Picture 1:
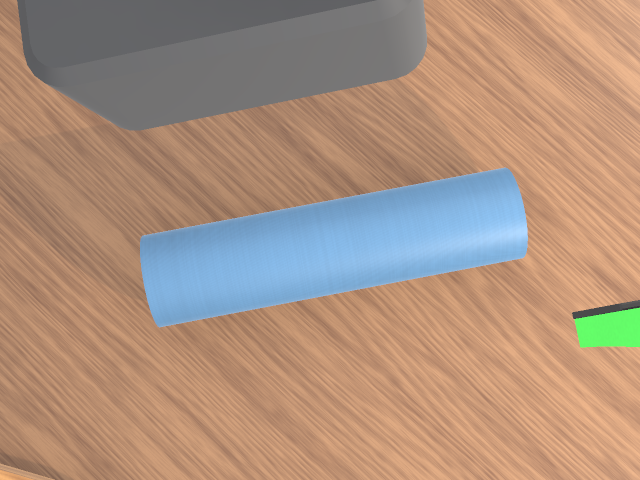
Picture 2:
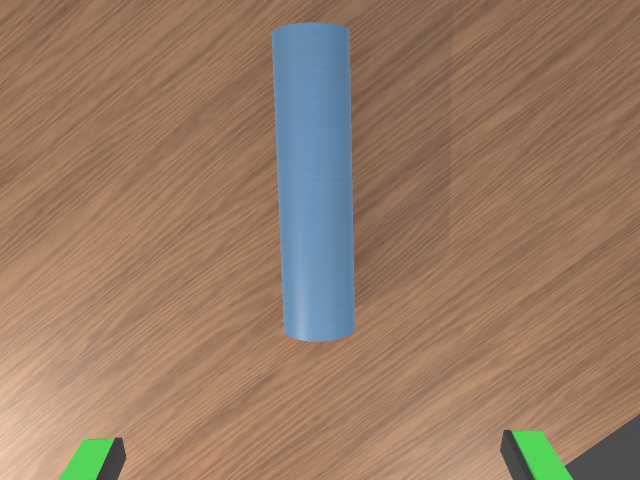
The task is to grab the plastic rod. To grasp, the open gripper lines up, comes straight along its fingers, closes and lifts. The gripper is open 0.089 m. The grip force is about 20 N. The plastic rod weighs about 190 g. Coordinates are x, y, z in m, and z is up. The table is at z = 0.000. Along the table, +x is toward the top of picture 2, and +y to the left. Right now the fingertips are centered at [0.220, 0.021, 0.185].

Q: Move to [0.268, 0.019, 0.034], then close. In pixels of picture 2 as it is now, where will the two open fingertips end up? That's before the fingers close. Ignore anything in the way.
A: [229, 196] and [401, 195]

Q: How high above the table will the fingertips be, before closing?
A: 0.034 m

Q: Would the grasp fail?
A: Yes

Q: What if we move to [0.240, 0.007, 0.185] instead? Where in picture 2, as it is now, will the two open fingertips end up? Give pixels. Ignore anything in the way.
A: [178, 368] and [563, 361]

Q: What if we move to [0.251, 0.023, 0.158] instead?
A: [145, 288] and [463, 283]
